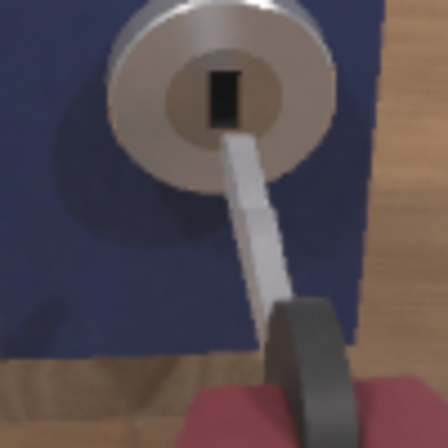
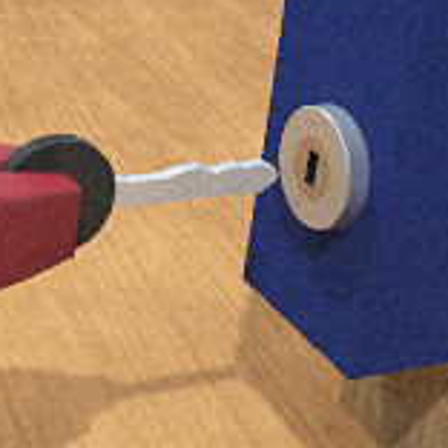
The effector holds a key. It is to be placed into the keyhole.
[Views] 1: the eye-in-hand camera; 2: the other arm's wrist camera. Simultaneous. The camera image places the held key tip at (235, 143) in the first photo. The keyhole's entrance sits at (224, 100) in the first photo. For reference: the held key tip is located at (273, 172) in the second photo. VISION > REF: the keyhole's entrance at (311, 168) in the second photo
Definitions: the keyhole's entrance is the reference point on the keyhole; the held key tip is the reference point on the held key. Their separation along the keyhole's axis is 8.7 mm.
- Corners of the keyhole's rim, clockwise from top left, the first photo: (209, 71), (240, 70), (238, 128), (207, 129)
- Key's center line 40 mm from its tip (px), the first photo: (298, 402)
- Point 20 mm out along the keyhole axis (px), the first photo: (249, 205)
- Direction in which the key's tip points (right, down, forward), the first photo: [-0.15, -0.36, 0.92]
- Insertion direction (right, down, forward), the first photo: [-0.15, -0.36, 0.92]
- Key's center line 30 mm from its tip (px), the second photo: (129, 187)
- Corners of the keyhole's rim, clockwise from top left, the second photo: (310, 148), (319, 154), (313, 188), (304, 181)
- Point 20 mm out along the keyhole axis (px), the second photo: (221, 177)
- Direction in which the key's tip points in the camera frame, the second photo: [0.93, -0.16, 0.32]
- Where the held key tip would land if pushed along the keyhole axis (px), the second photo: (312, 168)
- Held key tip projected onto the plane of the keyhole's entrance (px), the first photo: (224, 100)
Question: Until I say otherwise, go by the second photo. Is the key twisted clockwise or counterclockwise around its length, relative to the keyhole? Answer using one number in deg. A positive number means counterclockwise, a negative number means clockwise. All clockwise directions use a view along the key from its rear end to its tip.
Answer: 0
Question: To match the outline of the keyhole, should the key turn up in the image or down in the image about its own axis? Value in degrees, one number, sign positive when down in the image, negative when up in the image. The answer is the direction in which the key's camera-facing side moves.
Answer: 0
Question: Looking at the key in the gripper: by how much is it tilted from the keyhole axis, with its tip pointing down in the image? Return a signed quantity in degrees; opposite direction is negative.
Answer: 0
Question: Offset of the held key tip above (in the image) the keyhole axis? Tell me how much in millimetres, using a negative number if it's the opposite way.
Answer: -0.1
